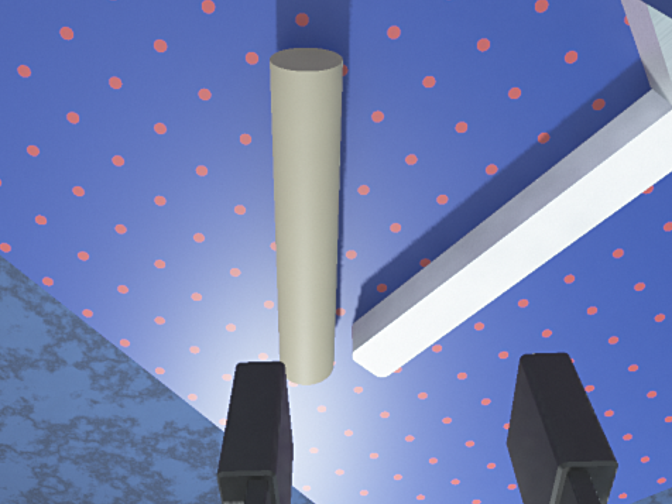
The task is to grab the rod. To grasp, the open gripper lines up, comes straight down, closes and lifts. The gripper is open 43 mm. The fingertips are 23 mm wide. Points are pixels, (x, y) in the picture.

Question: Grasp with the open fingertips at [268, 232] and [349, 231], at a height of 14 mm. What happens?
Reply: It's held firmly, and lifts cleanly.
